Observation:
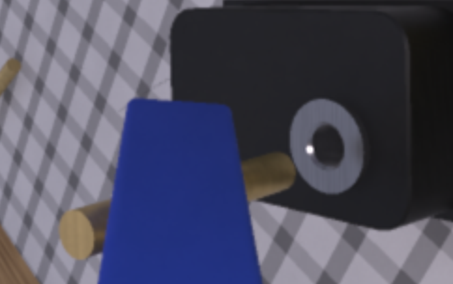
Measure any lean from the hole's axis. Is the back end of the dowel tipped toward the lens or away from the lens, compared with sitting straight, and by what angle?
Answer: Toward the lens, 9°

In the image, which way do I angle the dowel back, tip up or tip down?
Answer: Tip down

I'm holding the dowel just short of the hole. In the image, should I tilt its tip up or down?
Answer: Down

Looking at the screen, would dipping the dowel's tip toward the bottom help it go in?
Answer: Yes

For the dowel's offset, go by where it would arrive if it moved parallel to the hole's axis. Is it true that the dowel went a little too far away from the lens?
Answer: Yes

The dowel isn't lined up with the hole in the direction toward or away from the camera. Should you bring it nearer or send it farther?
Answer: Nearer

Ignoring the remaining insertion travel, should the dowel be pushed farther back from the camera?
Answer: No.

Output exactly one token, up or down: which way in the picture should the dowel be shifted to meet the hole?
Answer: up
